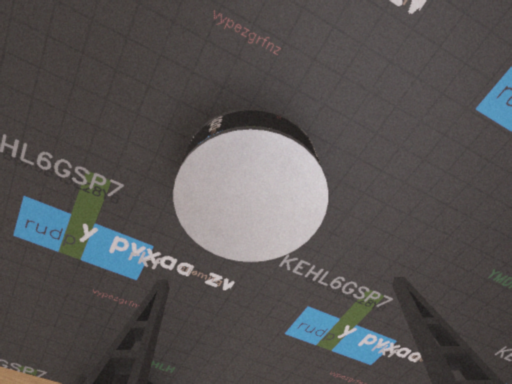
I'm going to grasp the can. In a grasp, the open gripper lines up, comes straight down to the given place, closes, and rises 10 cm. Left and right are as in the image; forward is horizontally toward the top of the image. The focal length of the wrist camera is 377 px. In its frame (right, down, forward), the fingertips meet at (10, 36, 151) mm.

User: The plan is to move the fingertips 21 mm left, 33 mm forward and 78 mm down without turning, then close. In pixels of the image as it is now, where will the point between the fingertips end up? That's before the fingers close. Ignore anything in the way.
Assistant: (234, 134)

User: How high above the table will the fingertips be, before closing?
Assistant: 21 mm

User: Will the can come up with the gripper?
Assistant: No.
